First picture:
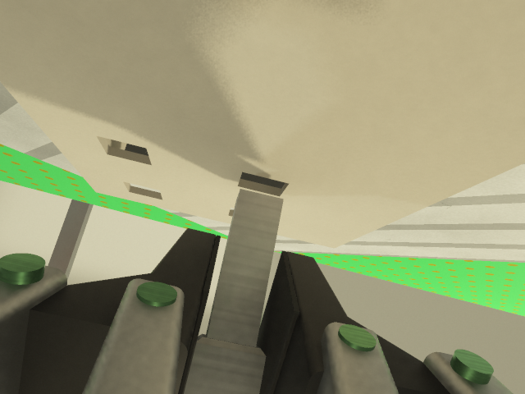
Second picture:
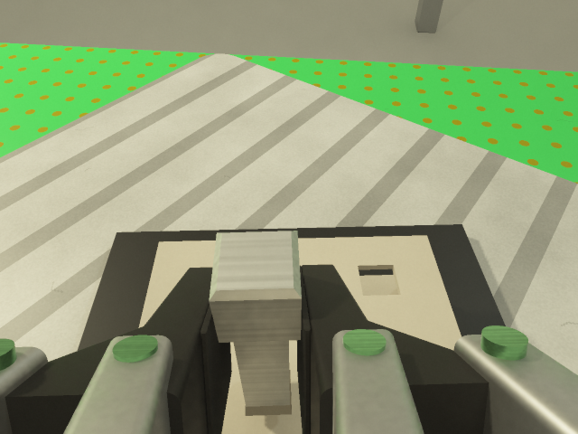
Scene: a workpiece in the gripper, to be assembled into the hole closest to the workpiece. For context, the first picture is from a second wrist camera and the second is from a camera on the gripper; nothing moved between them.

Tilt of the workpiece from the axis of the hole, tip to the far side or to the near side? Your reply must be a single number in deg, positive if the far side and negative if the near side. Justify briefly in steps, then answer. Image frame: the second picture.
Tip at [267, 384]
30 mm back along its center line: [260, 302]
If it were straight, that would be at [261, 301]
The difference has a component of 0.4 px to the near side
At about 5.35 px/mm, that's 0.4 / 5.35 = 0.1 mm
Its tail end leans asin(0.1 / 30) = 0° that way
=> 0

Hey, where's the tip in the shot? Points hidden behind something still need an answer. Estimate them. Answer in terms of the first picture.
[258, 199]

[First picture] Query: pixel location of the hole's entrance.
[262, 185]

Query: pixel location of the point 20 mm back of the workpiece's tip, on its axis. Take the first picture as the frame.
[238, 298]

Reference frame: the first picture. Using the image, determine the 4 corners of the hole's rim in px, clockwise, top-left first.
[242, 171], [289, 183], [279, 196], [237, 186]

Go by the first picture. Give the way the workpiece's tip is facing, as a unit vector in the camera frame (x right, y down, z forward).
[0.19, -0.94, 0.30]

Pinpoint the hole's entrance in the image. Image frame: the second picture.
[268, 392]

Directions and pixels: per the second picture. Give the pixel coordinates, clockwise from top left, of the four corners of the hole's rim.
[246, 371], [290, 369], [291, 414], [245, 415]

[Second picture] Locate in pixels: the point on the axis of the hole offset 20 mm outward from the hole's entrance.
[264, 344]

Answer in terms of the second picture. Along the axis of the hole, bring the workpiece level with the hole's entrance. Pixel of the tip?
[268, 391]

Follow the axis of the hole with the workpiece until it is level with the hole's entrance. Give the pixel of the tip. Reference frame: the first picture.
[261, 185]
